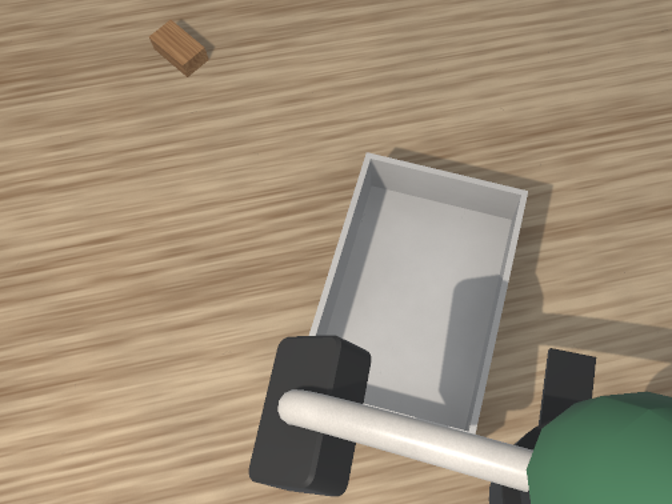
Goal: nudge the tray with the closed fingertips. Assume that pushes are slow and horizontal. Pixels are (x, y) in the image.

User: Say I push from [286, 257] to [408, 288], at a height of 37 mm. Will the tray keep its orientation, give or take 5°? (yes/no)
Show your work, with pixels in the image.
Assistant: In the image, it goes mostly right.
The center of mass is at [414, 299]. Projected to the push's height, it's at [415, 289].
The push's line passes through the center of mass.
Pushing right, through the center of mass, slides it with almost no turn.
Answer: yes
